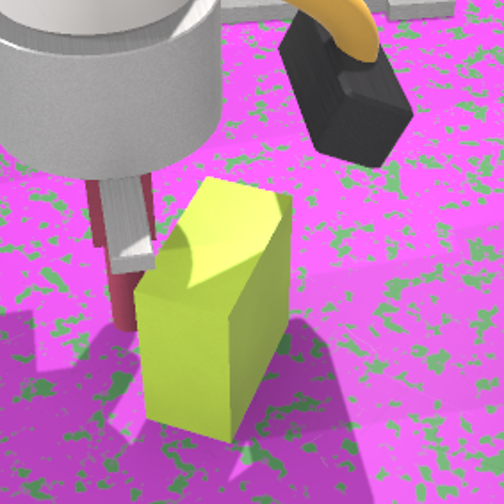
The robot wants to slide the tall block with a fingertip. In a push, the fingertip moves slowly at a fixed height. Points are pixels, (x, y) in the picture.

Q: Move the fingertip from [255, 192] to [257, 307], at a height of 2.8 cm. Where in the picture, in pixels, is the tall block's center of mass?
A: [218, 308]

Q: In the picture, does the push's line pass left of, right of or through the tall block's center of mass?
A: Right of it

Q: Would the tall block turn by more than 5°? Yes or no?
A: Yes
